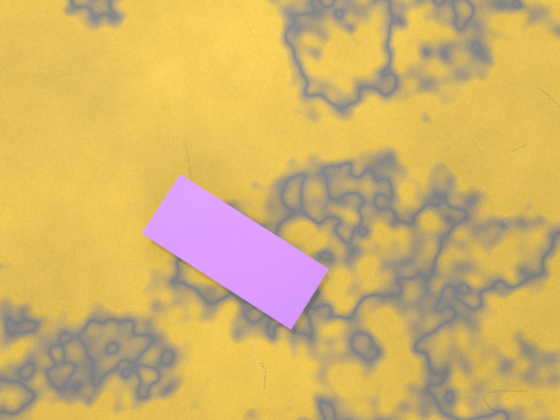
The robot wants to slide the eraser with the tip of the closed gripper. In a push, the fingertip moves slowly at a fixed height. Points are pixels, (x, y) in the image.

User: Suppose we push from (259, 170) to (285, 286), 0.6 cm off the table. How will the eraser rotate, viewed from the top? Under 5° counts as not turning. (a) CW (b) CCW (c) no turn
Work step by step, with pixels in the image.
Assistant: In the image, it goes mostly down.
The center of mass is at (235, 250).
The push's line passes right of the center of mass.
Pushing down, right of the center of mass, turns it clockwise.
Answer: a
